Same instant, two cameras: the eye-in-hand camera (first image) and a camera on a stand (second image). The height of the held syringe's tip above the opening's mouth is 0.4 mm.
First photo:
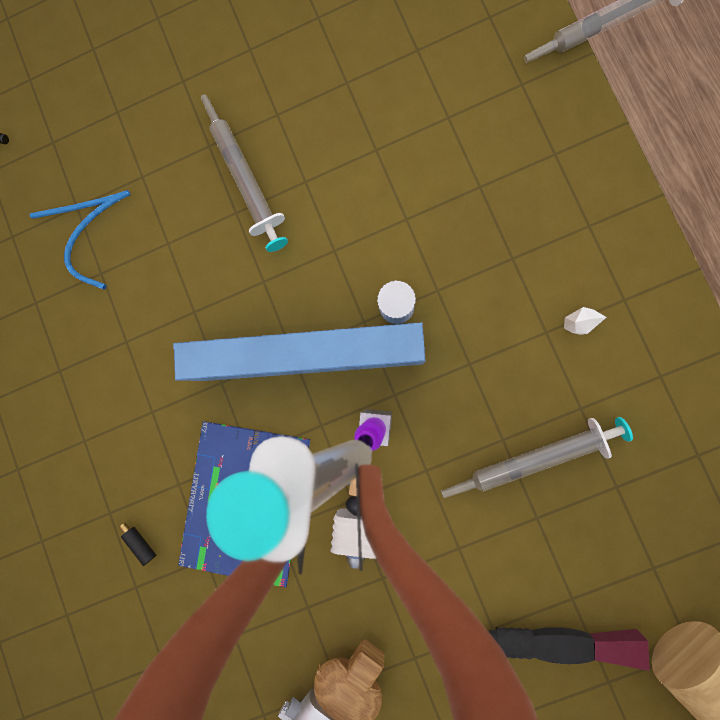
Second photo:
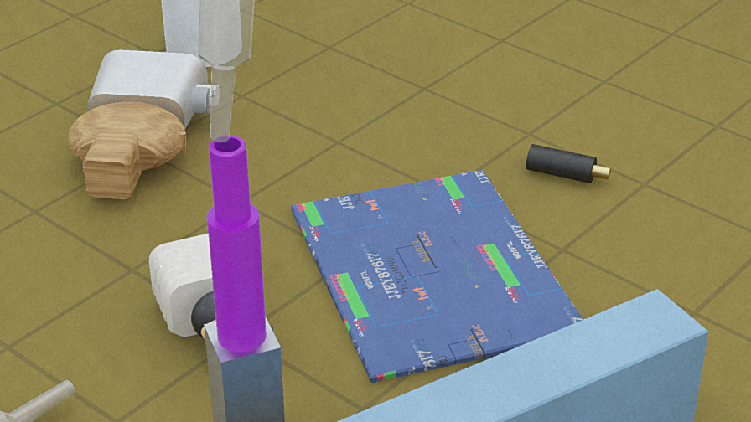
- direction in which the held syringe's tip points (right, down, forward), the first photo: [0.20, 0.09, 0.98]
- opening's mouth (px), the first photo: [365, 442]
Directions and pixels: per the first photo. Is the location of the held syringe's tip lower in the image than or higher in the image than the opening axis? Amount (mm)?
3.5 mm lower
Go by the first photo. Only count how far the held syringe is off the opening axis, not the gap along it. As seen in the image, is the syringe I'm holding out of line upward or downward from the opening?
downward
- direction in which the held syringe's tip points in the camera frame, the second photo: [-0.11, 0.82, 0.57]
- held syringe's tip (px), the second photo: [219, 137]
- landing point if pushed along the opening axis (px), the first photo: [366, 450]
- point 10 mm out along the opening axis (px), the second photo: [224, 109]
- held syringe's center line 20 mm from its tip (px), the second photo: [223, 65]
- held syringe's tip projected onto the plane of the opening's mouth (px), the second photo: [219, 138]
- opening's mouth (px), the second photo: [227, 144]
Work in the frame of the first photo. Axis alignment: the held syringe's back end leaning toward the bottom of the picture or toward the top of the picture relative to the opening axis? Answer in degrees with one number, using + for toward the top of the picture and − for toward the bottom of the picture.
+2
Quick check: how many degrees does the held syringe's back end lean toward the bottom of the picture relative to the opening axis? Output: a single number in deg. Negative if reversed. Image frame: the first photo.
-2
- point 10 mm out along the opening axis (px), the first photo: [363, 445]
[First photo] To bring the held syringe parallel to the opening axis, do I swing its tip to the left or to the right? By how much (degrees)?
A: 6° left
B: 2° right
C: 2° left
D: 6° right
A
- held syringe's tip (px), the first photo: [366, 450]
